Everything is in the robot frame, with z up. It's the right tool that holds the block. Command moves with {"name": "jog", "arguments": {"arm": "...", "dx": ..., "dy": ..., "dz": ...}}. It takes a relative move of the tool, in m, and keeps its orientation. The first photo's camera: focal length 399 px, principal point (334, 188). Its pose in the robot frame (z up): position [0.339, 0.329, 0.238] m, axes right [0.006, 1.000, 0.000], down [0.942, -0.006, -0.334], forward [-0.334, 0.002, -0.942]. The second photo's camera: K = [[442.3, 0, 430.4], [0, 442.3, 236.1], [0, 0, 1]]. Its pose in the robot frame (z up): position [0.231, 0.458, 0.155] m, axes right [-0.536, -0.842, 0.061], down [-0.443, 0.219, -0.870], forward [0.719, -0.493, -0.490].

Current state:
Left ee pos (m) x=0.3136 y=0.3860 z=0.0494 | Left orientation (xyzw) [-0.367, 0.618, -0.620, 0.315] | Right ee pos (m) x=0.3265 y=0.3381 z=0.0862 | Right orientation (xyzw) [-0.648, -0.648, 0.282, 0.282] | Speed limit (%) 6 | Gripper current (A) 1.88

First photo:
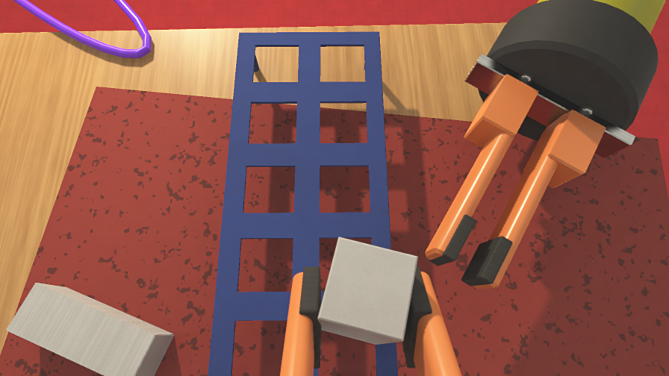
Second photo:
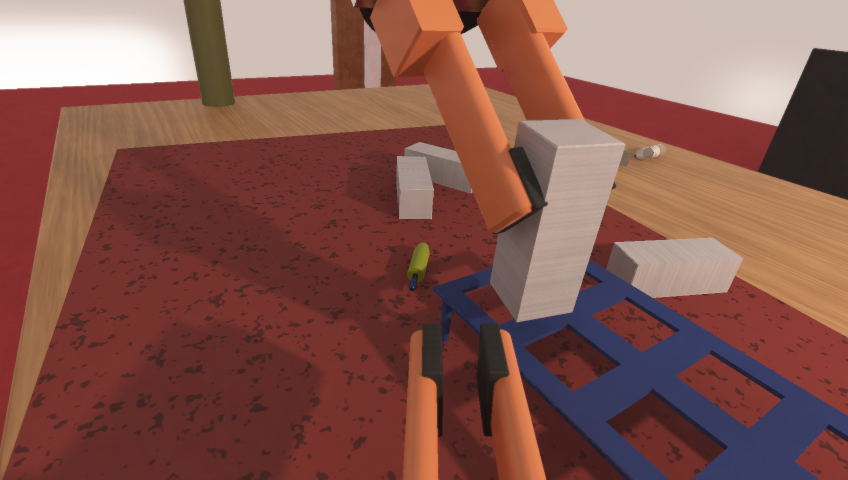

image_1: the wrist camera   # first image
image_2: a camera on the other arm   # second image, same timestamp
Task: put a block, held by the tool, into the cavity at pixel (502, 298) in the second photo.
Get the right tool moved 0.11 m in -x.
{"name": "jog", "arguments": {"arm": "right", "dx": -0.1100, "dy": 0.0000, "dz": 0.0000}}
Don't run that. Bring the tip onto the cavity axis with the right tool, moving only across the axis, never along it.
{"name": "jog", "arguments": {"arm": "right", "dx": 0.0182, "dy": -0.0034, "dz": 0.0000}}
